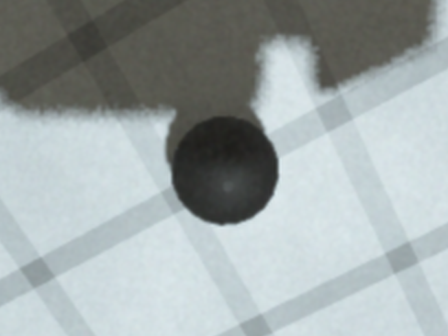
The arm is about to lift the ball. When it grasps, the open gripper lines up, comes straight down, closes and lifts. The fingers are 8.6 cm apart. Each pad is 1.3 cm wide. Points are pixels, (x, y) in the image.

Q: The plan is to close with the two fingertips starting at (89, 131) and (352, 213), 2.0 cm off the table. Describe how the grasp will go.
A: It's held firmly, and lifts cleanly.
